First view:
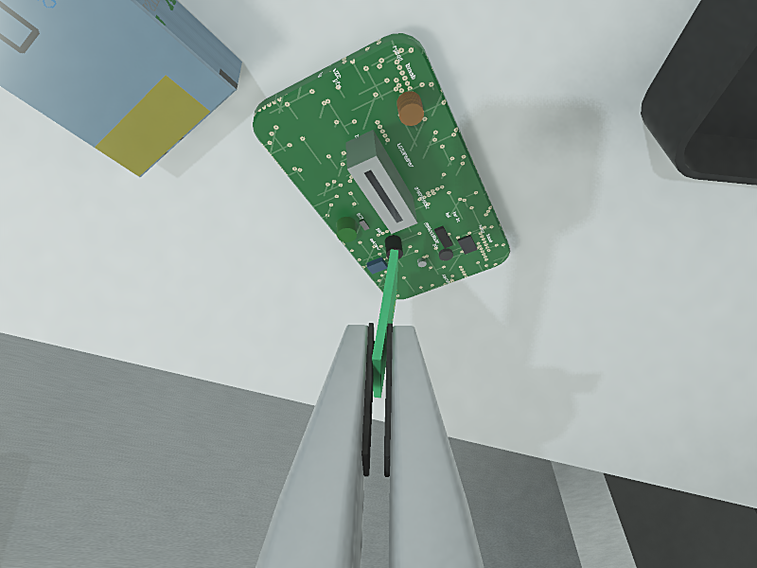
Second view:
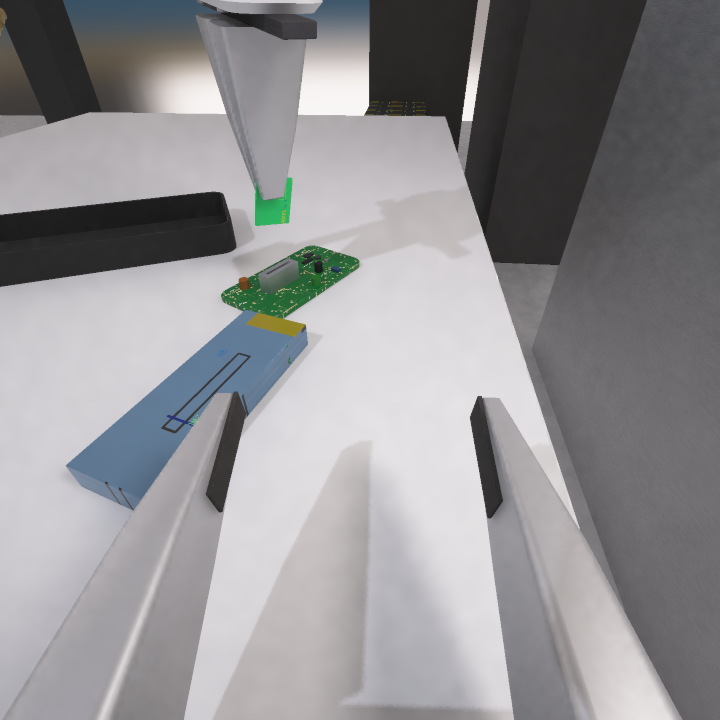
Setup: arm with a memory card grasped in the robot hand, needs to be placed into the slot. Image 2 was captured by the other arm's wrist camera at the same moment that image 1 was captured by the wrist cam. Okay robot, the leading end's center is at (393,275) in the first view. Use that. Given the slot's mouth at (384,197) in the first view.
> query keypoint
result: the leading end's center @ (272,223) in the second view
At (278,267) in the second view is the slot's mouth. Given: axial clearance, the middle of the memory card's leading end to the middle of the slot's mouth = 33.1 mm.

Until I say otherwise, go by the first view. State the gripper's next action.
Swing the memory card's tail end 13.4 degrees right and 5.2 degrees toward the camera, pivoting on its leading end. Twist it 26.2 degrees counterclockwise, as seen from its tail end. Then push it straight in.
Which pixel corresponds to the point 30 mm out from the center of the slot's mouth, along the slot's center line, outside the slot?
(393,266)
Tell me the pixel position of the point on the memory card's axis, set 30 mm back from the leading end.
(378,372)
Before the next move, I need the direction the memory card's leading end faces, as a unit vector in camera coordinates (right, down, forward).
[0.14, -0.82, 0.55]
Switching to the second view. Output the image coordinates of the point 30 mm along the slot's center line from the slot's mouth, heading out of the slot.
(272,228)
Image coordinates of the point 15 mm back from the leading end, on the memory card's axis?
(273,203)
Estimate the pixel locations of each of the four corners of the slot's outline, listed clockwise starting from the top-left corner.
(265,273), (288,261), (290,261), (267,274)
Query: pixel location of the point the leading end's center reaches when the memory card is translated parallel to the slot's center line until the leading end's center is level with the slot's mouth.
(278,267)
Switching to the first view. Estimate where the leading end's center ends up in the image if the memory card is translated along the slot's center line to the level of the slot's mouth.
(384,197)
